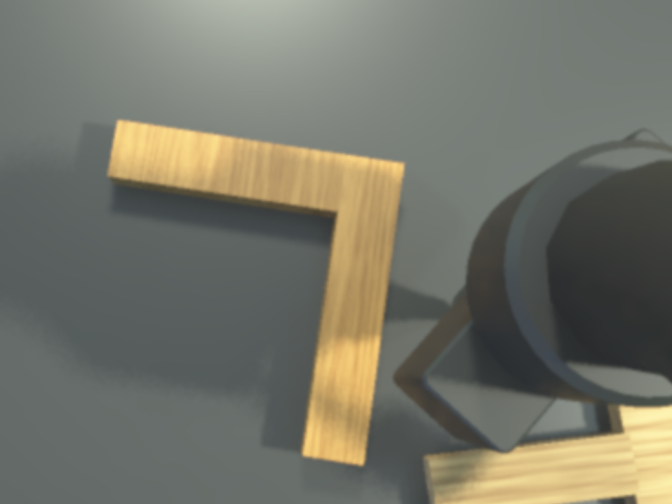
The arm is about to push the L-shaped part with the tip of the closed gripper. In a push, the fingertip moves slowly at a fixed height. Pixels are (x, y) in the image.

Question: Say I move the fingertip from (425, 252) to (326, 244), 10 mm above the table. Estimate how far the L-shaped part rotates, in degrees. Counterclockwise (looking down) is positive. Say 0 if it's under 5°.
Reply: 0
